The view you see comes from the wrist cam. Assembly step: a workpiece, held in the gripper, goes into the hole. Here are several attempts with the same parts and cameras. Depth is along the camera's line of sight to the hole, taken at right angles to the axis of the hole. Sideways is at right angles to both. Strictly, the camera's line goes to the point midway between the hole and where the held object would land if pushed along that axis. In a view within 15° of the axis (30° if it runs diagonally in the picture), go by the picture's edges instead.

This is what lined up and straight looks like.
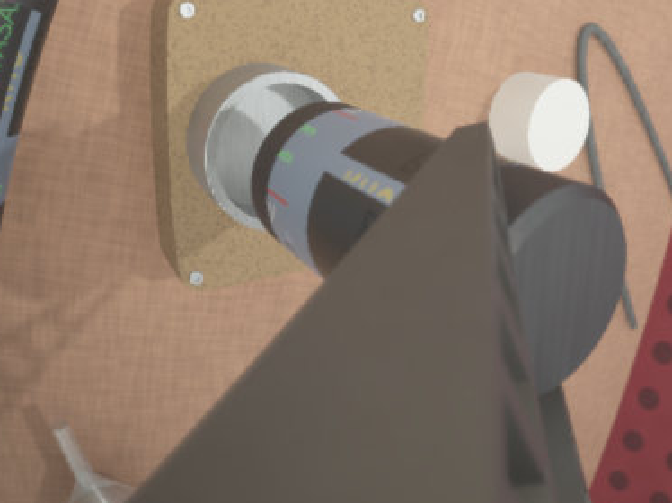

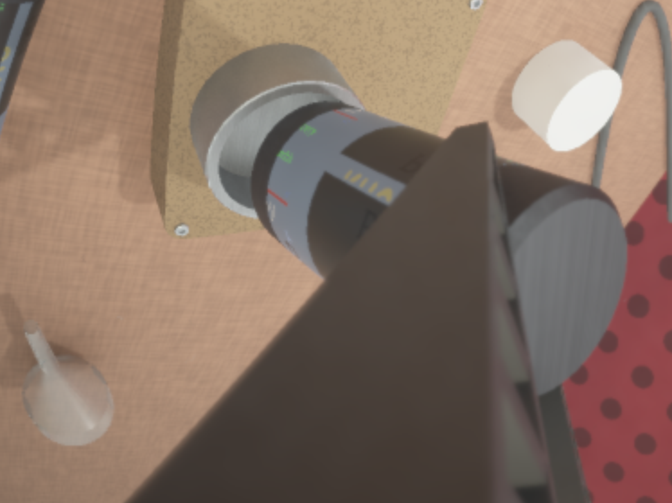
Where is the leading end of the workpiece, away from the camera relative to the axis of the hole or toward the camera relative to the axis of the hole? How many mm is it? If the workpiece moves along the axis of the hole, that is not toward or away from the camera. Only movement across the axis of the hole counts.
Away, 0.7 mm

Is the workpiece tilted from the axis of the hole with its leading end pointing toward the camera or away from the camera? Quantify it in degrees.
Away, 20 degrees

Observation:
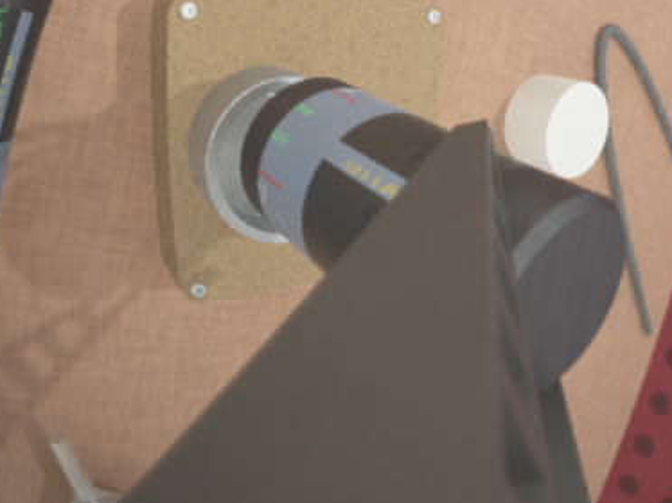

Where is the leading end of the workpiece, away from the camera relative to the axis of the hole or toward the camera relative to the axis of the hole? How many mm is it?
Toward, 4.1 mm

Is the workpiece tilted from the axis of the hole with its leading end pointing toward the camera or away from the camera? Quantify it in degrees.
Toward, 6 degrees

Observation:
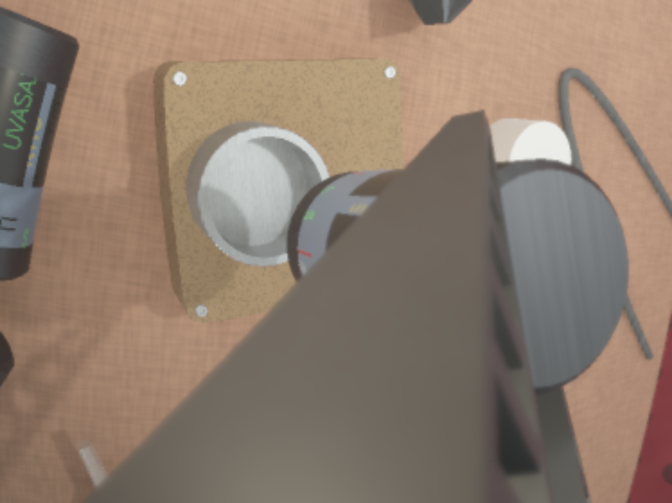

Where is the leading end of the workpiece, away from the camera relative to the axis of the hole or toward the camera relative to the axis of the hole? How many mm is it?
Away, 7.7 mm

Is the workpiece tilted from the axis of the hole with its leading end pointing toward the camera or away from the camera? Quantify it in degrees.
Away, 10 degrees

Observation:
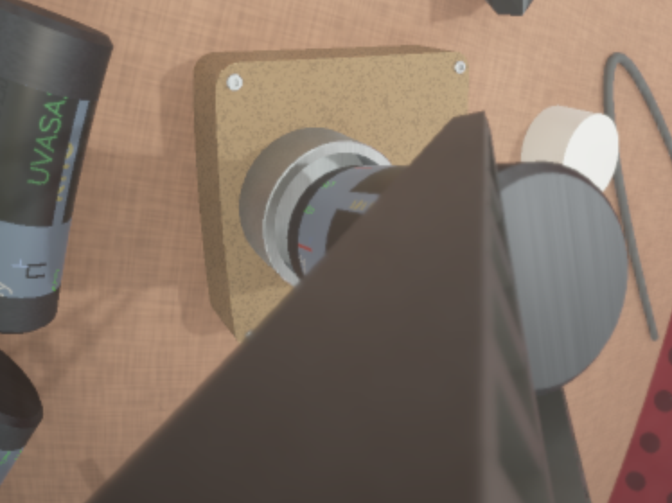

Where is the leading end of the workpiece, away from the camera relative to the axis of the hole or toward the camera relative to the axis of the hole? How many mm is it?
Toward, 2.4 mm

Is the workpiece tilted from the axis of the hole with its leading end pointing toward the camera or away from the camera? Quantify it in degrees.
Away, 17 degrees

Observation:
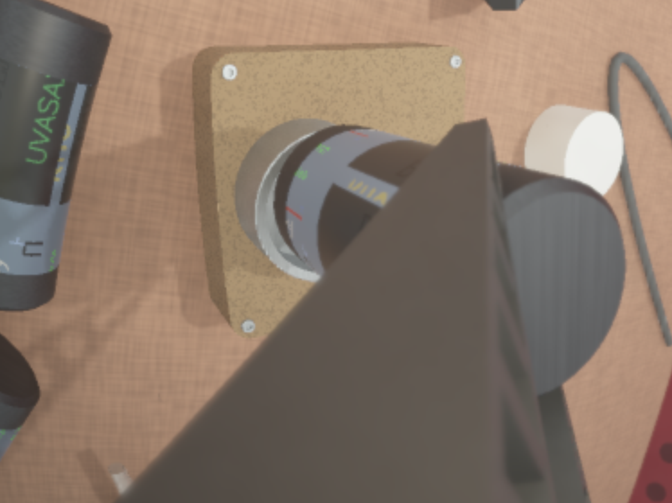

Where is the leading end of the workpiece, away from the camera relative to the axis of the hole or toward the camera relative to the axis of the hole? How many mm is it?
Toward, 8.9 mm

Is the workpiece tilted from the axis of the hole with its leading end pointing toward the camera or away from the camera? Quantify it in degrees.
Away, 6 degrees

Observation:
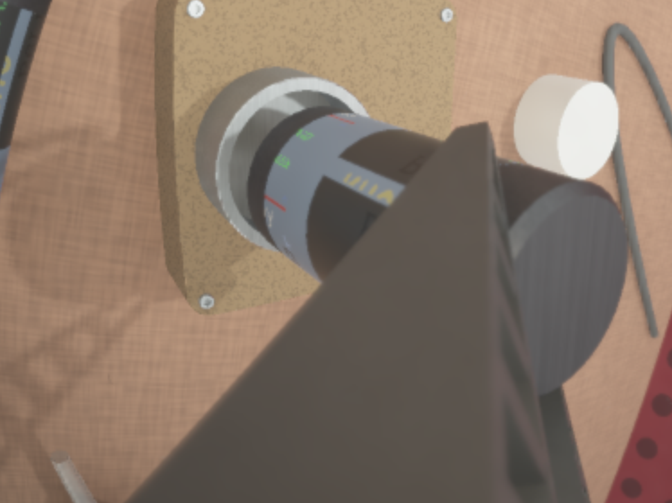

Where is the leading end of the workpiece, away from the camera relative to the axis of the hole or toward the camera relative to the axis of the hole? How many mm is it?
Away, 2.8 mm

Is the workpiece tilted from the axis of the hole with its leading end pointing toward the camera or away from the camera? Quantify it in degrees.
Toward, 1 degree

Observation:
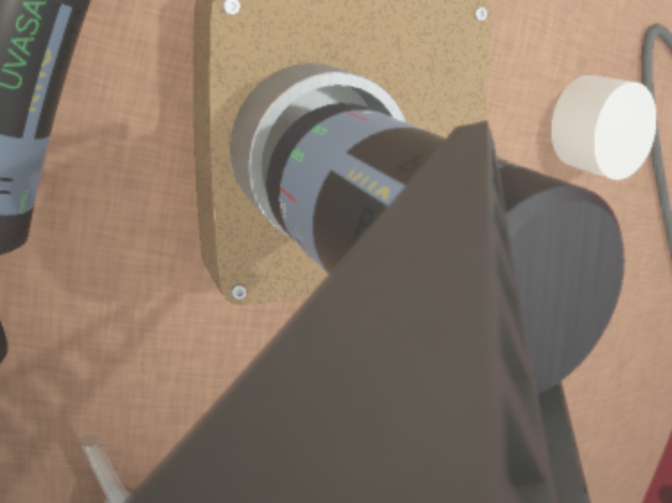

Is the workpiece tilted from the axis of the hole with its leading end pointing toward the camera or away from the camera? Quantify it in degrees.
0 degrees
